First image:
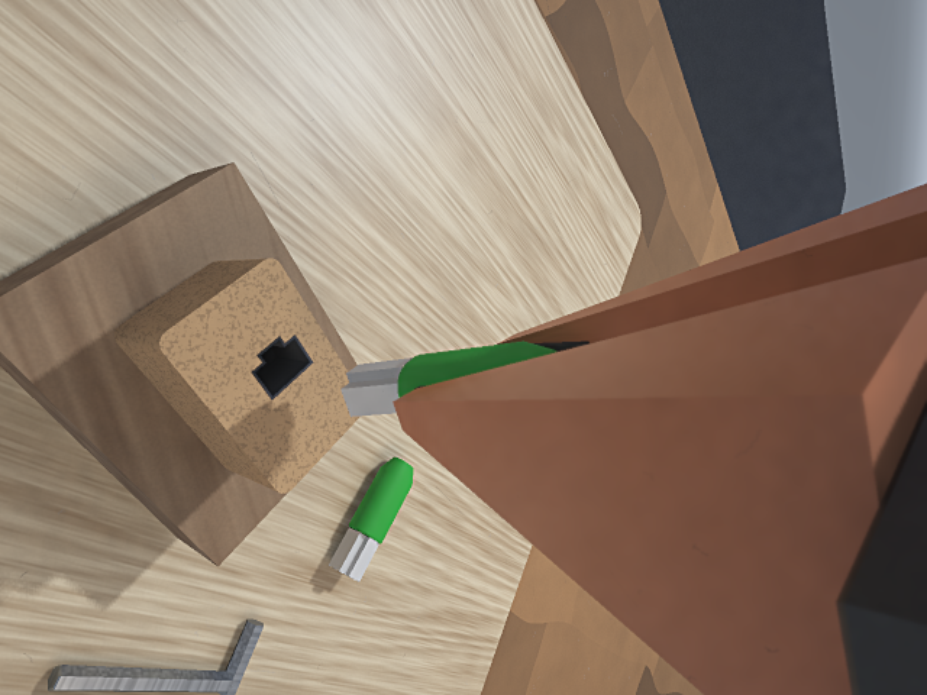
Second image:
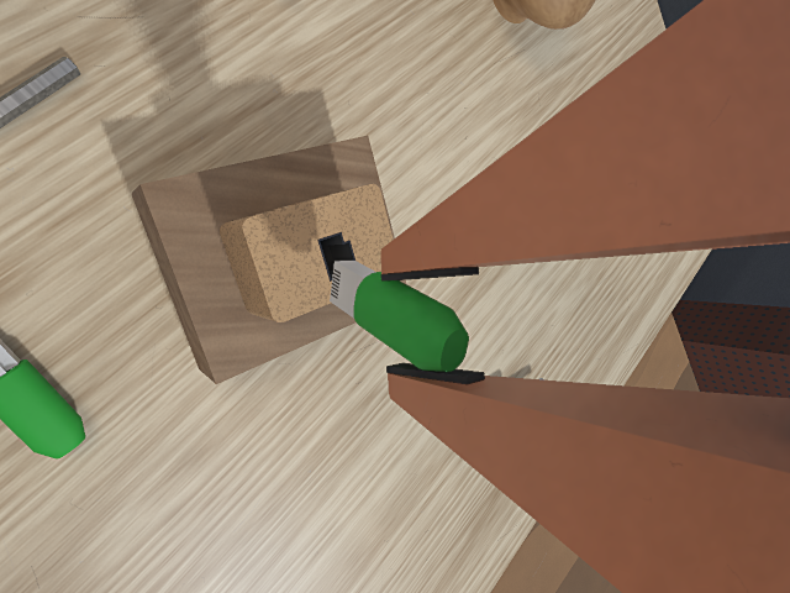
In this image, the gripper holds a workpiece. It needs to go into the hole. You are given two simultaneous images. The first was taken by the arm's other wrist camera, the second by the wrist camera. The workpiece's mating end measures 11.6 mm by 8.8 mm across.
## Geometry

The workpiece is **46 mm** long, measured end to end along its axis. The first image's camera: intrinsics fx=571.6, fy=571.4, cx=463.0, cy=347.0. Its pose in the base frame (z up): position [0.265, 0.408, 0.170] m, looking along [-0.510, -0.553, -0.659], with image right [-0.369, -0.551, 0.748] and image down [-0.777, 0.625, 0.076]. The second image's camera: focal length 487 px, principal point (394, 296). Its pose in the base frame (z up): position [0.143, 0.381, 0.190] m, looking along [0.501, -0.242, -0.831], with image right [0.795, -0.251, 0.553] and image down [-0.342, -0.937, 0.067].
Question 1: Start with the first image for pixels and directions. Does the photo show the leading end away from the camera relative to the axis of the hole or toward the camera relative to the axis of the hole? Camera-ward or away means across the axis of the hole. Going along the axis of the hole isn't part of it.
Away

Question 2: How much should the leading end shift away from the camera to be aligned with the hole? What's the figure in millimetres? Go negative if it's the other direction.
-9.3

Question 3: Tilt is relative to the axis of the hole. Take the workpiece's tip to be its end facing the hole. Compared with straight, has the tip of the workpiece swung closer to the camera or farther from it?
closer

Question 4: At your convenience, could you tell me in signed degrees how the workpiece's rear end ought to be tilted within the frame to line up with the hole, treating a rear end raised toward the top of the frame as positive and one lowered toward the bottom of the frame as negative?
-13°

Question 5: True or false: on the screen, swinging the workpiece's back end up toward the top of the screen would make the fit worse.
True

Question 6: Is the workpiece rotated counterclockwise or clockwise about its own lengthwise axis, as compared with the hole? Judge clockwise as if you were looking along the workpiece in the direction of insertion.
Clockwise

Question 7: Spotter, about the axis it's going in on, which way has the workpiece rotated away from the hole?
Clockwise
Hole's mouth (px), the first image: (283, 367)
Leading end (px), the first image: (359, 391)
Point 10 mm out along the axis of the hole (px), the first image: (308, 371)
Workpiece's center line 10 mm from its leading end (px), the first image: (396, 387)
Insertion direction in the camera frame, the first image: [-0.75, -0.08, 0.66]
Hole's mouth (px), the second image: (335, 256)
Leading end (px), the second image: (341, 280)
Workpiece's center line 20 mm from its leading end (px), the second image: (383, 306)
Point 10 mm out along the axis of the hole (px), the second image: (350, 256)
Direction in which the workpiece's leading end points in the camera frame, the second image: [-0.60, -0.35, 0.72]
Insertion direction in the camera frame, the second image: [-0.55, -0.07, 0.83]
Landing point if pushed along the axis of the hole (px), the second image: (315, 278)
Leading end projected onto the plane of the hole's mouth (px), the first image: (314, 382)
